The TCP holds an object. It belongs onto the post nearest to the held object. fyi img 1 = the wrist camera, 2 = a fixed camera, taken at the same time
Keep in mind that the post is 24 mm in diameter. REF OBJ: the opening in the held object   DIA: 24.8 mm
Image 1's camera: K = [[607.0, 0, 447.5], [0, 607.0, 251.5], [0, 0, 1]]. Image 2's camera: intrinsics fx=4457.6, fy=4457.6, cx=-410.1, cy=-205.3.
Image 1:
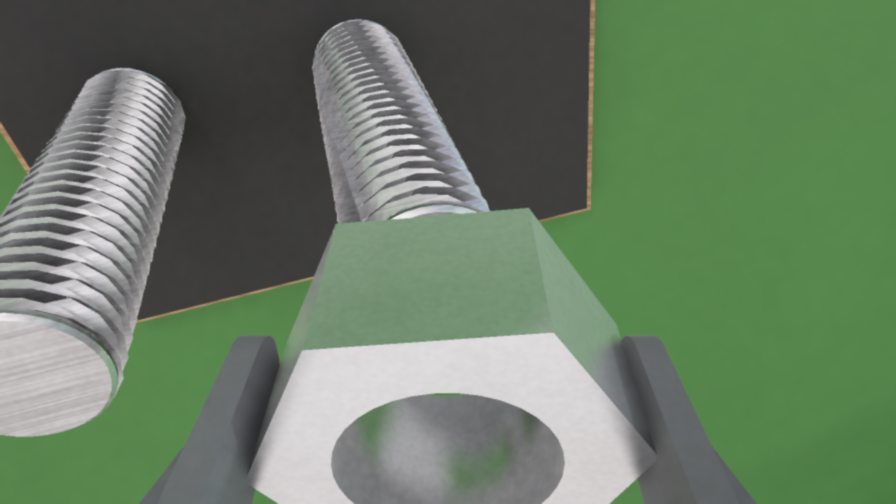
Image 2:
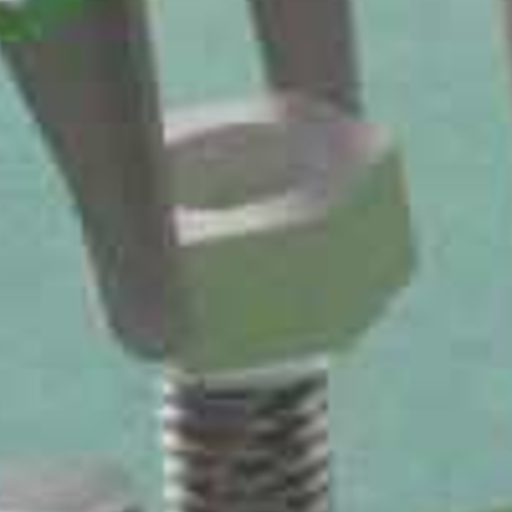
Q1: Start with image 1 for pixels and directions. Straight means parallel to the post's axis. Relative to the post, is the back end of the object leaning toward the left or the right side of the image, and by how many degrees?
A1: Toward the left side, 13.0 degrees
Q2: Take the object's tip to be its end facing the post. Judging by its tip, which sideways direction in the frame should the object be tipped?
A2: Left
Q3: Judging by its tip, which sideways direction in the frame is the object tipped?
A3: Right
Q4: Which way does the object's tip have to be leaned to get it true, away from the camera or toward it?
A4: Toward
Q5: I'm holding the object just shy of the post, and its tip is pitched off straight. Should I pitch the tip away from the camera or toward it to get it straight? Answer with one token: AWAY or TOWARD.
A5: TOWARD
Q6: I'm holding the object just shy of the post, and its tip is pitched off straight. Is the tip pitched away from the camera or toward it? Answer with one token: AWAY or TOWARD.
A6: AWAY
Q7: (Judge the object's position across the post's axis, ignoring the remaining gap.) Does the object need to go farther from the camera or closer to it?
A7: Closer to the camera, by 3.0 mm.
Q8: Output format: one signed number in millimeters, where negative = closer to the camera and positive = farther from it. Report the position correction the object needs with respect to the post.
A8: -3.0
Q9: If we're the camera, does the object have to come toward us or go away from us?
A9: toward us
